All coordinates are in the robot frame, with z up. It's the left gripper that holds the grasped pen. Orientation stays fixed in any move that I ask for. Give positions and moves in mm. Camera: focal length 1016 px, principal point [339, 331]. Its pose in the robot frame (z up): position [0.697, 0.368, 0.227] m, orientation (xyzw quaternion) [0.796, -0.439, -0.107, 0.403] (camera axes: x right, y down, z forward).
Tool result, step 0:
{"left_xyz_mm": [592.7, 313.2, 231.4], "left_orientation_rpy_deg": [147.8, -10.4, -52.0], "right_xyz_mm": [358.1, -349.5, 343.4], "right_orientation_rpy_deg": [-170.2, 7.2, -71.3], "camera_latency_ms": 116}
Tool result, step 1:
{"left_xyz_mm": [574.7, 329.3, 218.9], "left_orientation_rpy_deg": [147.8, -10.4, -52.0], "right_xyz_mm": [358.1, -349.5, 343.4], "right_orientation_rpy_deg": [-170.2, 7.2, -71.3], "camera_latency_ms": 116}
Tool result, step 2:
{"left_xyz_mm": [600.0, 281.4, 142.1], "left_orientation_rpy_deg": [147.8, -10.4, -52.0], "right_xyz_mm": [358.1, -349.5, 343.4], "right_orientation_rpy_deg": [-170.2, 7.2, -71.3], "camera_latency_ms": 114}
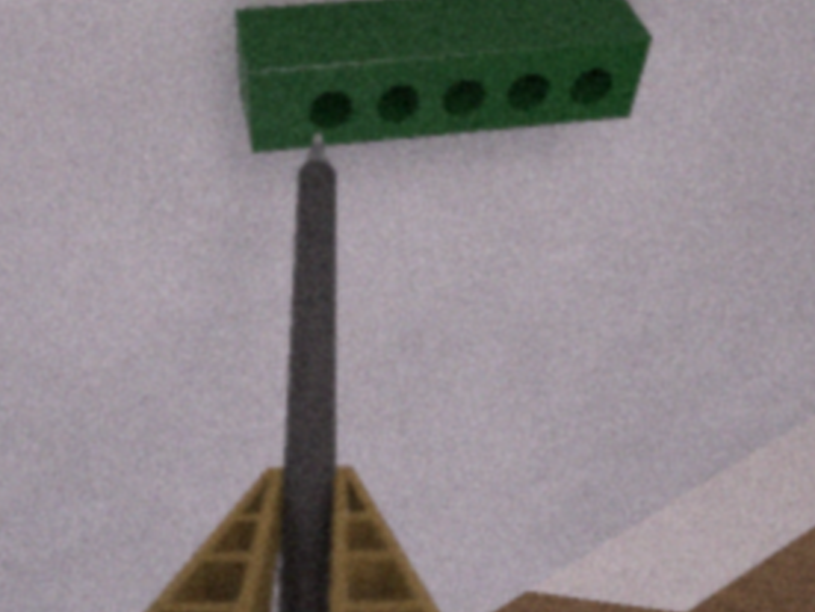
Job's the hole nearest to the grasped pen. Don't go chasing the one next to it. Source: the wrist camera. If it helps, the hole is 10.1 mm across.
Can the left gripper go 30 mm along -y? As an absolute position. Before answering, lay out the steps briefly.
Now at [600.0, 281.4, 142.1]
Move by [0.0, -30.0, 0.0]
x: 600.0 + 0.0 = 600.0
y: 281.4 - 30.0 = 251.4
z: 142.1 + 0.0 = 142.1
=> [600.0, 251.4, 142.1]
